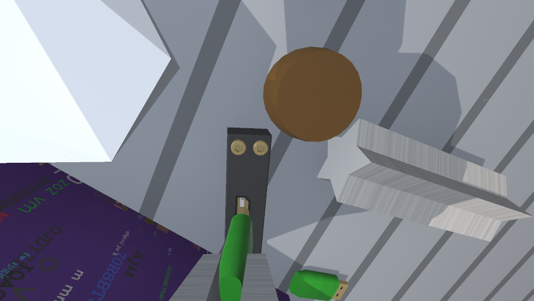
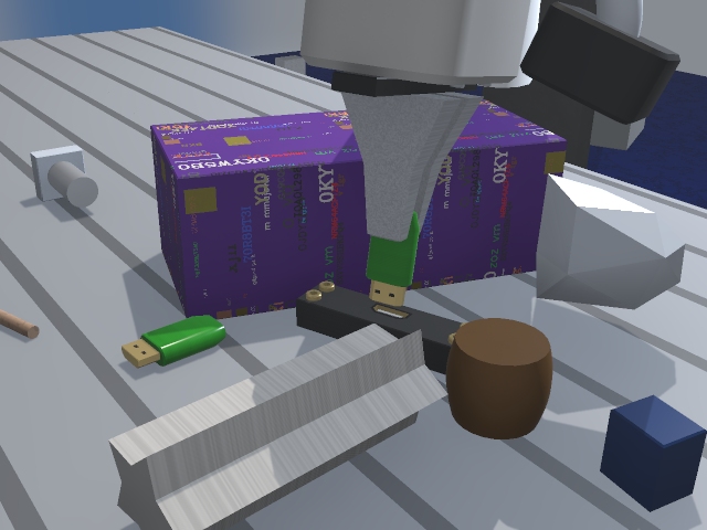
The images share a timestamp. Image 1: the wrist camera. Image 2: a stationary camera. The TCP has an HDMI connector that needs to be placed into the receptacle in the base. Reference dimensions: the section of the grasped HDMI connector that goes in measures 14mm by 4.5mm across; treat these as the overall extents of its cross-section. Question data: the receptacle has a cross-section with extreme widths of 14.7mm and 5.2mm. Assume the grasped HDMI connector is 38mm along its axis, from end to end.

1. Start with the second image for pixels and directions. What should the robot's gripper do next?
Tilt the HDMI connector's rear end 6° left and 9° closer to the camera, pivoting on its leading end. Turn it 6° clockwise, as seen from its rear end. Move the HDMI connector 2 mm right. Then guide it straight in.
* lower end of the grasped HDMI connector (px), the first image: (244, 219)
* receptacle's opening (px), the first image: (242, 210)
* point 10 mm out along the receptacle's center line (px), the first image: (244, 223)
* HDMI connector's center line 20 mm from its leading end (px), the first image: (239, 250)
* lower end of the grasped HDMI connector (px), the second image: (385, 302)
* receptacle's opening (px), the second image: (389, 311)
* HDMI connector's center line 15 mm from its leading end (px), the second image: (390, 266)
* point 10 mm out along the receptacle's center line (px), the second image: (390, 289)
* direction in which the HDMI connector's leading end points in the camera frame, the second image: [-0.12, 0.95, 0.28]
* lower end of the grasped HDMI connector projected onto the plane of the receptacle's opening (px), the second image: (385, 311)
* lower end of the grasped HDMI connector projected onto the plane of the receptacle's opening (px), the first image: (244, 213)
